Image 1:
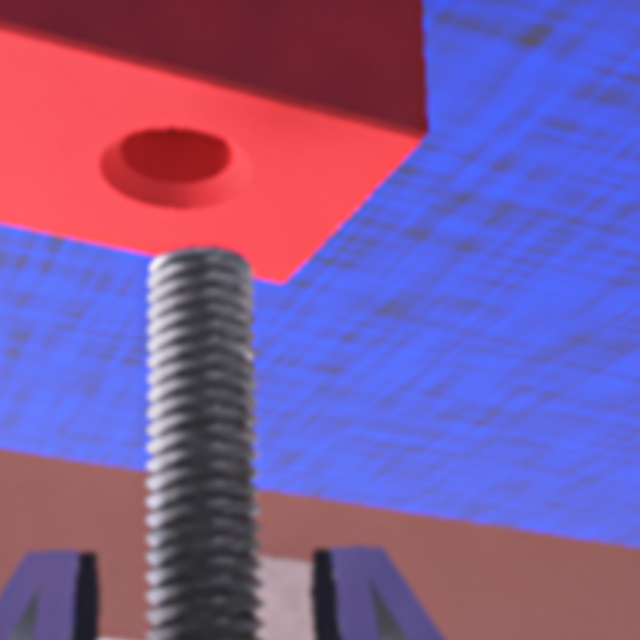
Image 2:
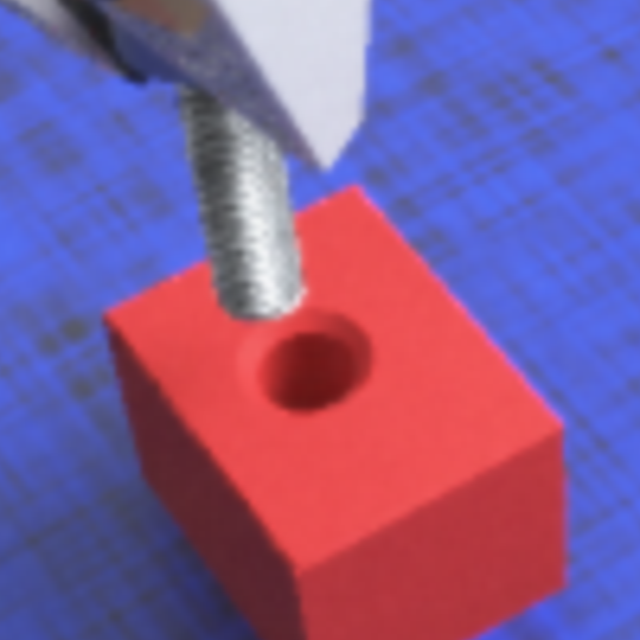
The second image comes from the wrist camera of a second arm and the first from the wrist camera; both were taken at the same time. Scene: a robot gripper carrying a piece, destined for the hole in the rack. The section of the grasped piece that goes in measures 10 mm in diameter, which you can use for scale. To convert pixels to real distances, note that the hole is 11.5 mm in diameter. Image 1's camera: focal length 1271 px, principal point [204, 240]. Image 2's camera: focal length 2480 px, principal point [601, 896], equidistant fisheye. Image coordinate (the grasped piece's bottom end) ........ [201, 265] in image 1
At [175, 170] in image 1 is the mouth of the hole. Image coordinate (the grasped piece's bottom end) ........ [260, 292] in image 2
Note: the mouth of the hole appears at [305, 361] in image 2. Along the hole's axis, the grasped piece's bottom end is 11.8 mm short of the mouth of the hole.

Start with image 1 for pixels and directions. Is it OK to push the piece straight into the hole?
Not yet. Tilt the piece's tail end 3.4° to the left and 2.3° toward the viewer, pivoting on its tip. Shift the piece 3.0 mm to the left and 2.2 mm away from the viewer. Then guide it straight in.
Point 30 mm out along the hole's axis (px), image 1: [156, 456]
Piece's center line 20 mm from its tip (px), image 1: [203, 472]
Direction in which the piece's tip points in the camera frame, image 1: [-0.01, -0.89, 0.45]
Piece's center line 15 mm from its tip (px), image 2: [242, 193]
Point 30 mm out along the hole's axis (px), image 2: [277, 178]
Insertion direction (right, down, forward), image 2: [0.00, 0.44, 0.90]
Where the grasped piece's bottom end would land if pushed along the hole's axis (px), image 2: [272, 360]
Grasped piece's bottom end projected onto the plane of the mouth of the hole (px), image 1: [206, 160]
